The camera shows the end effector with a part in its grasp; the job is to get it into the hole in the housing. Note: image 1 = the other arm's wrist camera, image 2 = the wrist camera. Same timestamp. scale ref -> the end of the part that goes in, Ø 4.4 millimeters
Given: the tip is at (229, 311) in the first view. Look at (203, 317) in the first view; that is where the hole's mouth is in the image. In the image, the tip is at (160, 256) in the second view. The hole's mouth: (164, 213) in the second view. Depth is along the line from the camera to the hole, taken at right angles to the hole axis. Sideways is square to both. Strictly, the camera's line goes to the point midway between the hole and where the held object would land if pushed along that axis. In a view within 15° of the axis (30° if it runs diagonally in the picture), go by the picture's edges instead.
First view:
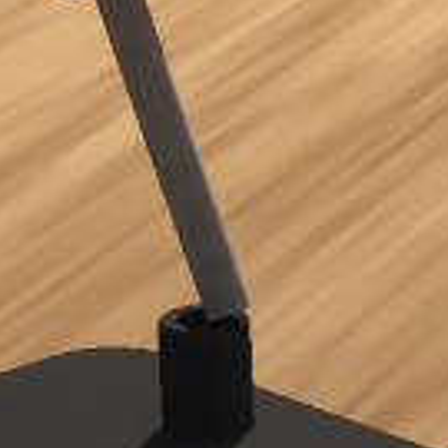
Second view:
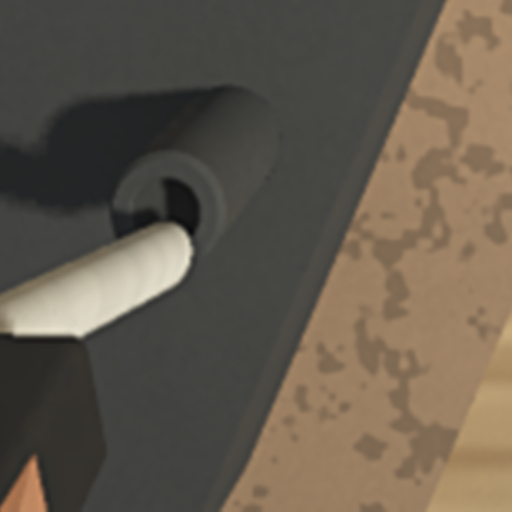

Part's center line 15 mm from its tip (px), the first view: (175, 158)
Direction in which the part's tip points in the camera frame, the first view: [0.33, 0.94, 0.11]
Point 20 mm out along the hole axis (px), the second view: (8, 394)
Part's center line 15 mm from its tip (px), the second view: (60, 306)
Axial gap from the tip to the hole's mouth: 0.1 cm
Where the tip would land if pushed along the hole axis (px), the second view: (165, 249)
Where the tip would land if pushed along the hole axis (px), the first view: (229, 320)
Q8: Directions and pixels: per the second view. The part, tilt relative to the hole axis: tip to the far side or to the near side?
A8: Far side
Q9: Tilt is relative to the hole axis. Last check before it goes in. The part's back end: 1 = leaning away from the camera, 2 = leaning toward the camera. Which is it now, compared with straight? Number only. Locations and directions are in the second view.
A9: 2
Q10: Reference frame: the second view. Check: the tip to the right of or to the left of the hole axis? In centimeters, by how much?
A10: Right, 0.2 cm
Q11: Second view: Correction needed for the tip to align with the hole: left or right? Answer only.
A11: Left
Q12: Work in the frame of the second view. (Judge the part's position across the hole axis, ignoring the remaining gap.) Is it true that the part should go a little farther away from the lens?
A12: No
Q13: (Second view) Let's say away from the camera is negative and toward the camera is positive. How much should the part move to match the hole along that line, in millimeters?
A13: +2 mm
